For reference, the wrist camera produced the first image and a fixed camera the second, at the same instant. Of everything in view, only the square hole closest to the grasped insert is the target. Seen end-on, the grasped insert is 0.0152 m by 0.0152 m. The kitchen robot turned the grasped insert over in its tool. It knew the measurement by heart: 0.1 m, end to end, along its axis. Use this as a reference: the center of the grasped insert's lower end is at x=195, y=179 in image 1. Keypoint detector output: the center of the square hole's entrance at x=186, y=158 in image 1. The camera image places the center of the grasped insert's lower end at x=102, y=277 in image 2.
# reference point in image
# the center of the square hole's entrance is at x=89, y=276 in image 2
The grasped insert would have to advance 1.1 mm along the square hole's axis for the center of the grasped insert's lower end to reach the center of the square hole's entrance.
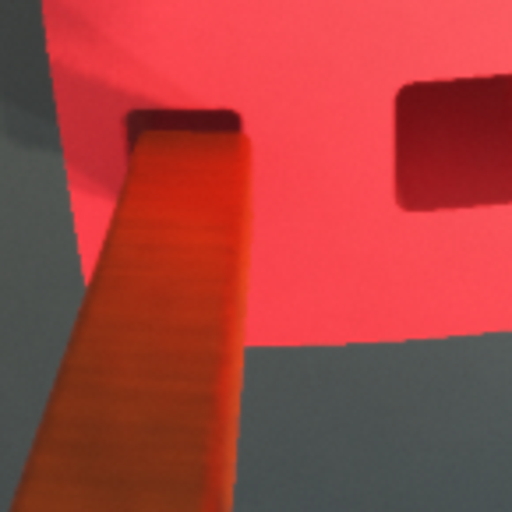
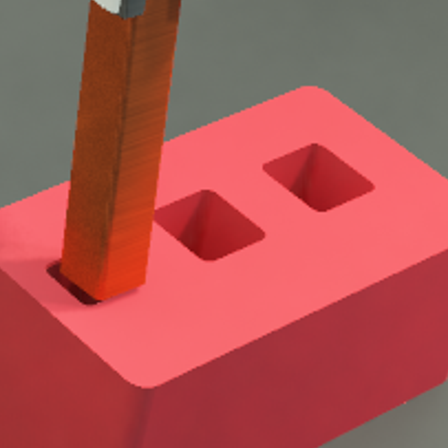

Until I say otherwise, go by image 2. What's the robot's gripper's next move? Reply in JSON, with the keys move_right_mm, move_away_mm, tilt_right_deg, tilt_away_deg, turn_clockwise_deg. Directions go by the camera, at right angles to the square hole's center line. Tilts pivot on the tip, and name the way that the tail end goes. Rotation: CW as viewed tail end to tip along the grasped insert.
{"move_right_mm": -2.9, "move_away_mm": 0.9, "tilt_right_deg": 4, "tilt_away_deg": -5, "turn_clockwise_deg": -2}
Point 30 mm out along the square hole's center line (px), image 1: x=157, y=300
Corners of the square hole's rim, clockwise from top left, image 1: x=123, y=110, x=240, y=110, x=247, y=203, x=135, y=203
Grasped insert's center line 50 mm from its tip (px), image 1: x=150, y=413
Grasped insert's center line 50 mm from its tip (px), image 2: x=124, y=91
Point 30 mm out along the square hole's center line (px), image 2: x=111, y=174
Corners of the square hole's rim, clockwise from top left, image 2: x=43, y=267, x=92, y=247, x=136, y=284, x=87, y=306
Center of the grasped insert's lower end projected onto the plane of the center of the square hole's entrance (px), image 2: x=101, y=281
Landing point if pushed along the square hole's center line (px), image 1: x=196, y=175

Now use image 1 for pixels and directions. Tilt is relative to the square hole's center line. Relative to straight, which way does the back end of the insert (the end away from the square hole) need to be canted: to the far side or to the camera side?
Far side

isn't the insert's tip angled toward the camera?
no

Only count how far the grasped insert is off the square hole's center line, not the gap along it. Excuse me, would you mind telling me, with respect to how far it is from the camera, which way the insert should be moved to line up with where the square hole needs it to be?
Nearer the camera

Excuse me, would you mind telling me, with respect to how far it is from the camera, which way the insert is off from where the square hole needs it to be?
Too far from the camera
